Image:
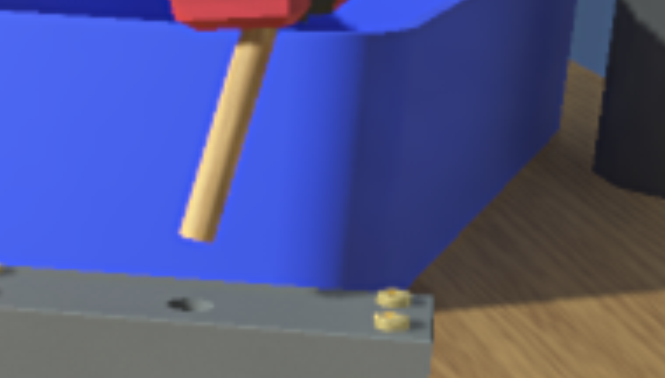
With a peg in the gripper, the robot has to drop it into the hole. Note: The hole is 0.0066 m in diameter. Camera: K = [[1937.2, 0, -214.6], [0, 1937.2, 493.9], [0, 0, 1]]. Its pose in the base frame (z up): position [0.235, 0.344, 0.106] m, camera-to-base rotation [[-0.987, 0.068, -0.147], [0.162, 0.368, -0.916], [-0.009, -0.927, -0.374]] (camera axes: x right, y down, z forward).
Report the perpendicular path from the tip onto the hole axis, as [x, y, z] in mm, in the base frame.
[0.5, 0.5, 0.0]

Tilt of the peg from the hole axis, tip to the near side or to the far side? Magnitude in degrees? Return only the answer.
10 deg to the near side

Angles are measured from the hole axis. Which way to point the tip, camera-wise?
Away from the camera.

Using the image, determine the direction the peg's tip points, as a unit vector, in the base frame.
[0.27, 0.09, -0.96]

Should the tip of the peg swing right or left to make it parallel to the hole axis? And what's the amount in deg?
13 deg right

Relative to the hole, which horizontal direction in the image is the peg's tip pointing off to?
Left

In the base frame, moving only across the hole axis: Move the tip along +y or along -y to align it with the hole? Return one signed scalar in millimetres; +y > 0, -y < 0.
0
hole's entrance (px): [189, 304]
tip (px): [196, 238]
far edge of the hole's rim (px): [190, 298]
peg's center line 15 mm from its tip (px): [228, 133]
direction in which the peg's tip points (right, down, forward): [-0.24, 0.94, 0.24]
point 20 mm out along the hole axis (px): [199, 165]
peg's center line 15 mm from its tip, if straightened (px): [204, 132]
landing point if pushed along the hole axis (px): [191, 303]
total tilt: 16 deg
